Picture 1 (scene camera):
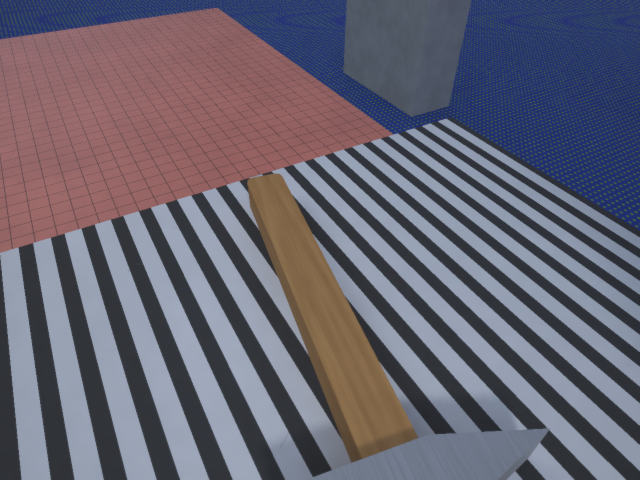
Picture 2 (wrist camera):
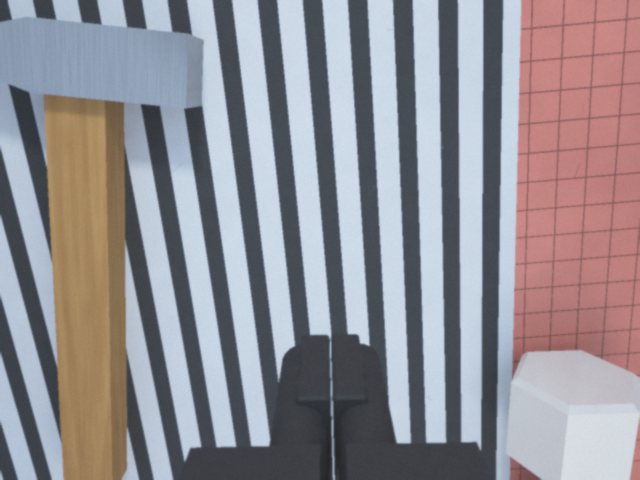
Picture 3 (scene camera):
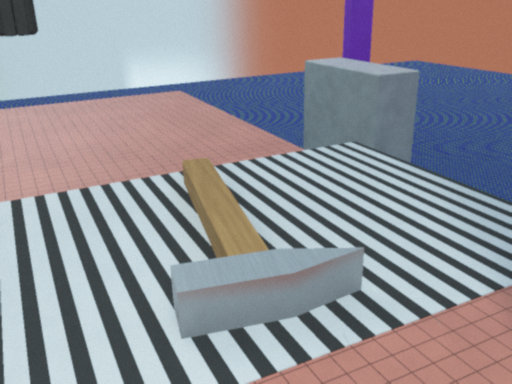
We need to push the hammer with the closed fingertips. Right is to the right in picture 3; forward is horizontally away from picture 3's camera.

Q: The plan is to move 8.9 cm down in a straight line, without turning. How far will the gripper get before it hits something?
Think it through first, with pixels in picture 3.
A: Path of the gripper's tip: (17, 34) to (45, 185)
Height above the table: 16.2 cm to 7.3 cm
Nothing is in the way.
Answer: All the way
